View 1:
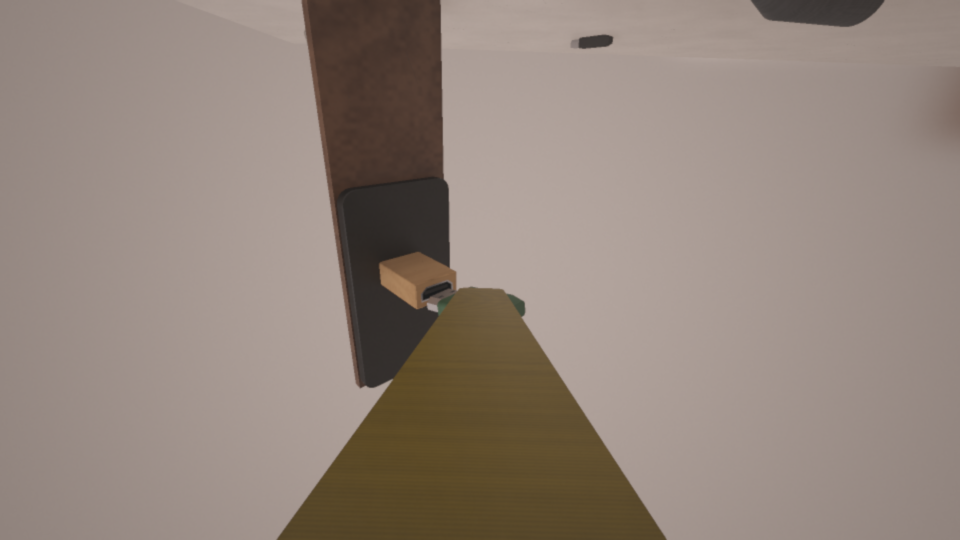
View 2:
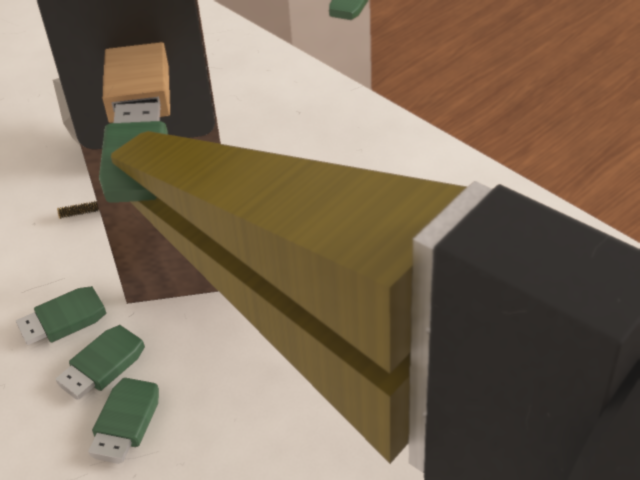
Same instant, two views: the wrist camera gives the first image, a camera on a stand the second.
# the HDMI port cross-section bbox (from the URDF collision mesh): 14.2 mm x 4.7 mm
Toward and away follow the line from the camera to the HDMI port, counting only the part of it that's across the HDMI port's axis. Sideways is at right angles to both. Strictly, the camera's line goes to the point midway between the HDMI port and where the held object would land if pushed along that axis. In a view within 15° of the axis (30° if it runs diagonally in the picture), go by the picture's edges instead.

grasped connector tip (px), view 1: (440, 297)
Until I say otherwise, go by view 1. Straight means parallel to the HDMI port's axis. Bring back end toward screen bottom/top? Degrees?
Toward screen bottom, 12°
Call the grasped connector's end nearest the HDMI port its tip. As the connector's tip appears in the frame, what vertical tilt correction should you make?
Tip tilted up
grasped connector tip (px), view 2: (138, 107)
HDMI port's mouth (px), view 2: (136, 106)
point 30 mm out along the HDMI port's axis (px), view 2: (136, 165)
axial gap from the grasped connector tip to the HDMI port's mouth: 3 mm
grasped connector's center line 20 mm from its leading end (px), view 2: (134, 155)
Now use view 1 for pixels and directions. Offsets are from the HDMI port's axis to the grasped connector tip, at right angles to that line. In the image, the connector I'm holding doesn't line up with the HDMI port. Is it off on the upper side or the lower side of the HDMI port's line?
lower
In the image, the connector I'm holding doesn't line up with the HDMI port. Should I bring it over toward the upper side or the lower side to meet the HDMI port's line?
upper
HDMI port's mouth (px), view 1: (437, 290)
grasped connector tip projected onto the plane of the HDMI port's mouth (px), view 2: (138, 101)
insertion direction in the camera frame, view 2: [-0.13, -0.69, 0.71]
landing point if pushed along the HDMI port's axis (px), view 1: (435, 294)
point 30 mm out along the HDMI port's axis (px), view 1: (488, 320)
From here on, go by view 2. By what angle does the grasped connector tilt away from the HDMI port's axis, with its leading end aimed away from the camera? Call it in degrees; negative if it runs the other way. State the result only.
-12
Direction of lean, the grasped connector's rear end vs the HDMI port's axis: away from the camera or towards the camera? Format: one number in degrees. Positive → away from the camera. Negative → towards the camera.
+12
